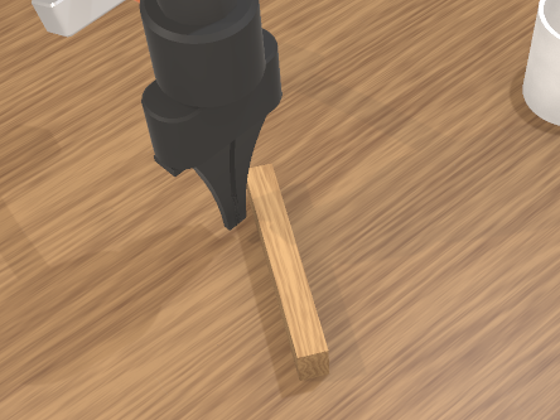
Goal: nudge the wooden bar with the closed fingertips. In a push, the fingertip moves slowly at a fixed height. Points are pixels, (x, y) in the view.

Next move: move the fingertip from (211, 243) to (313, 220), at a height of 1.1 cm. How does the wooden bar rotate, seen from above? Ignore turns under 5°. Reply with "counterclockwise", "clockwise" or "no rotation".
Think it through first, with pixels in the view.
In the view, it goes mostly right.
The center of mass is at (285, 267).
The push's line passes above the center of mass.
Pushing right, above the center of mass, turns it clockwise.
Answer: clockwise
